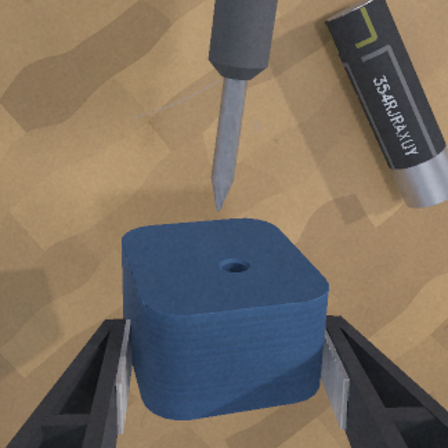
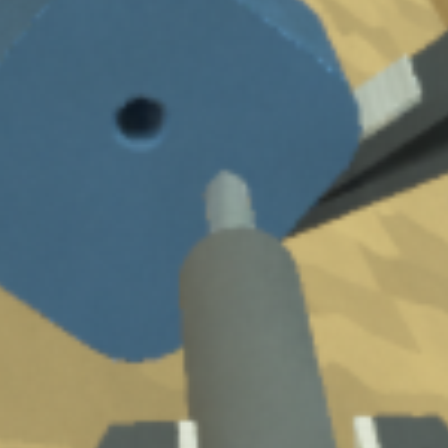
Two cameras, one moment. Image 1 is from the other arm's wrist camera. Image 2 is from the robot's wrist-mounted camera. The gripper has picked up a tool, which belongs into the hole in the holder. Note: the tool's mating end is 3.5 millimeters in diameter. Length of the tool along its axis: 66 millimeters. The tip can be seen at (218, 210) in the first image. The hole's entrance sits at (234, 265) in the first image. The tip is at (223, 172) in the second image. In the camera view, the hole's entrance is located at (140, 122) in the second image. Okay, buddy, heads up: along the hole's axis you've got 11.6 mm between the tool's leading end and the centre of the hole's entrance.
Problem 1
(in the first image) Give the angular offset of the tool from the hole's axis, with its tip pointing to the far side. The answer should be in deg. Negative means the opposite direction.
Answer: 0
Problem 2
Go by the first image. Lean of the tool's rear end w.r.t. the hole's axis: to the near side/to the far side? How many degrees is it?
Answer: 0°
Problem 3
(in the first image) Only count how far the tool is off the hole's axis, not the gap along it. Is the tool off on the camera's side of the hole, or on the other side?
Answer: the camera's side
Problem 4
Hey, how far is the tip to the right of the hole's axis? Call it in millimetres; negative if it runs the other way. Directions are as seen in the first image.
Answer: -2.9
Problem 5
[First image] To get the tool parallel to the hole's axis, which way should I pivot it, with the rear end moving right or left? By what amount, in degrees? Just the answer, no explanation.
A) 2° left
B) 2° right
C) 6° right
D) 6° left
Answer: D
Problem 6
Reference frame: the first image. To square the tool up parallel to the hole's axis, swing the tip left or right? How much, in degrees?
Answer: 6° right
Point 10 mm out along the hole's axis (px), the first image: (236, 208)
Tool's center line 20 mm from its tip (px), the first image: (235, 79)
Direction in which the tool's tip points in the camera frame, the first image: [-0.11, 0.94, 0.33]
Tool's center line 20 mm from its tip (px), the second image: (237, 270)
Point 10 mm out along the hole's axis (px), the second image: (149, 171)
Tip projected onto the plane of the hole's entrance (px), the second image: (209, 116)
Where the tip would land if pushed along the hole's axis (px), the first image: (216, 279)
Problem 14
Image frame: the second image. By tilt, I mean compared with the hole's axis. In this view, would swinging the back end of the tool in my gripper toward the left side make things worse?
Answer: Yes
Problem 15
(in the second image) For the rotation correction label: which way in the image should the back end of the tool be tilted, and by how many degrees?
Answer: Right, 2°
